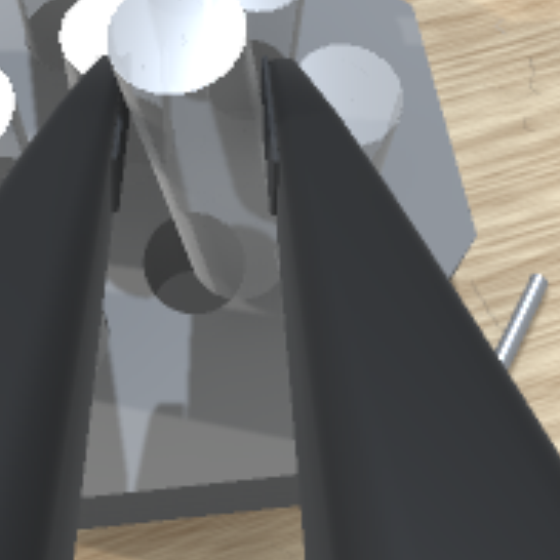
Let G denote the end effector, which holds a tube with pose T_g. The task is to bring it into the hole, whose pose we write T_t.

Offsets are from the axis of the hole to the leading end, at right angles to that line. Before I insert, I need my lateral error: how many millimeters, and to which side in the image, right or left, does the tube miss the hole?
9.1 mm, right

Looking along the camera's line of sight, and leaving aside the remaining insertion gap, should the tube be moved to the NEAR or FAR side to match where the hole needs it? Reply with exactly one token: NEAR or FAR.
NEAR

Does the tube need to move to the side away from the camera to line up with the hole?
No

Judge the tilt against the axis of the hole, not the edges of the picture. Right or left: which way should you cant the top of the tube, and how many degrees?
Right, 8 degrees

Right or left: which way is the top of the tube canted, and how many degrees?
Left, 8 degrees
